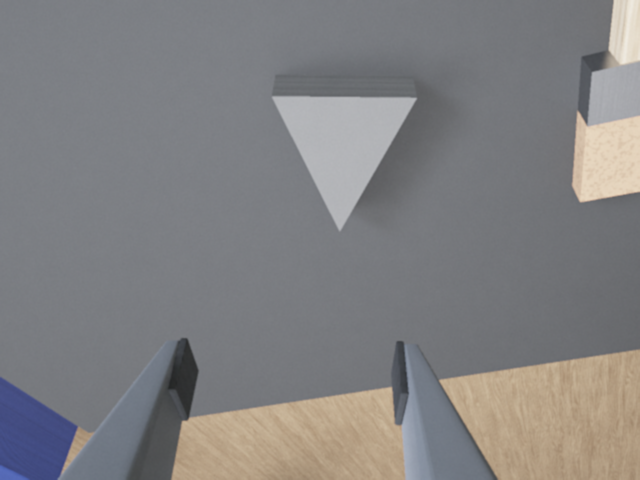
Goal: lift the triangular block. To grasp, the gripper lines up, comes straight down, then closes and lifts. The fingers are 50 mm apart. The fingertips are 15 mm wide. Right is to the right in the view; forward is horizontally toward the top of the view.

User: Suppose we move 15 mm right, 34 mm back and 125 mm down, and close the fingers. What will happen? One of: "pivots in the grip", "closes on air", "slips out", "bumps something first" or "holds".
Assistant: holds

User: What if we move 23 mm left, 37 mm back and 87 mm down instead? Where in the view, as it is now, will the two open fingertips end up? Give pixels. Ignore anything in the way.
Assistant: (195, 220) and (314, 221)

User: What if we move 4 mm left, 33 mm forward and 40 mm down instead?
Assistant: (187, 151) and (381, 152)

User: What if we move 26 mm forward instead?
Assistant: (172, 288) and (405, 290)

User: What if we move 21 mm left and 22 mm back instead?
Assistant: (132, 395) and (308, 398)
